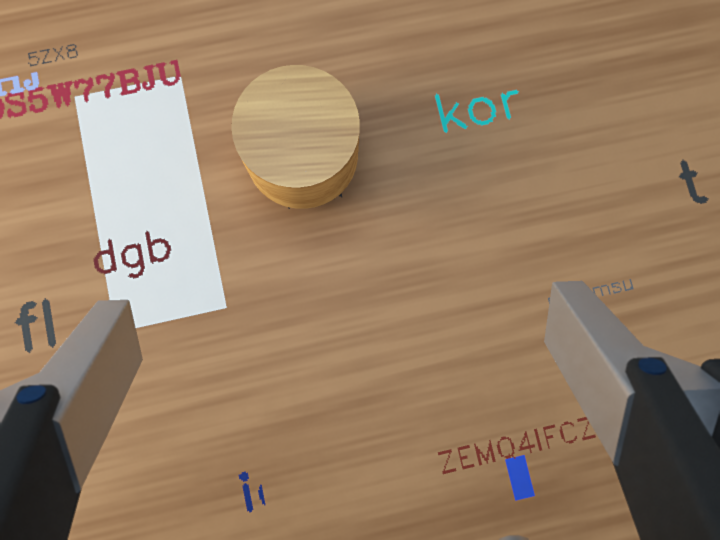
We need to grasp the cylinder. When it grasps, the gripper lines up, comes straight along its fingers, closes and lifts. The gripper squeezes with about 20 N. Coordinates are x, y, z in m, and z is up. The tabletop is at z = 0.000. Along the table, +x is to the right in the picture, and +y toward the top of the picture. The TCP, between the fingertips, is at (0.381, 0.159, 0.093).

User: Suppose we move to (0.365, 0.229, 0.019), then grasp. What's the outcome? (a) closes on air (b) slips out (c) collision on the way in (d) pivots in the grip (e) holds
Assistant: e
